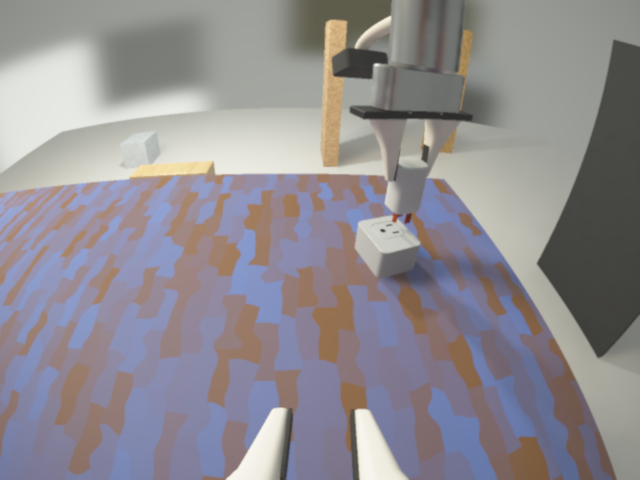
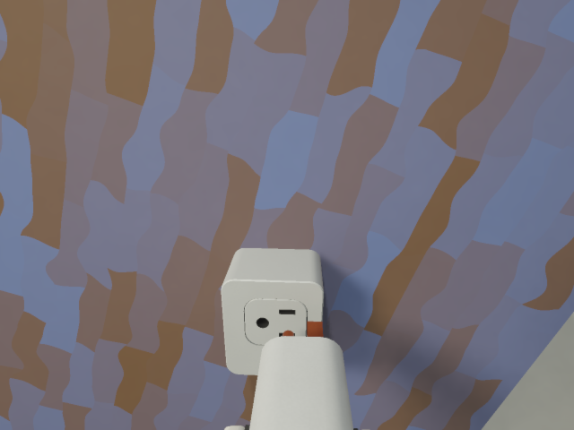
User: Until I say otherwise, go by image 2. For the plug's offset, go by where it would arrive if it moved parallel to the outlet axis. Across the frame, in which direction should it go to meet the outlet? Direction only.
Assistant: left

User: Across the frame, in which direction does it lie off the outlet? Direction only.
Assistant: right

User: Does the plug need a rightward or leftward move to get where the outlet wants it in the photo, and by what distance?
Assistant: Leftward, 11.8 mm

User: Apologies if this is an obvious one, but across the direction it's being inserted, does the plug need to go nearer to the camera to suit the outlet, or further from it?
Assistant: further

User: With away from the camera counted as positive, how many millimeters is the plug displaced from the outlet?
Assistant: -1.3 mm
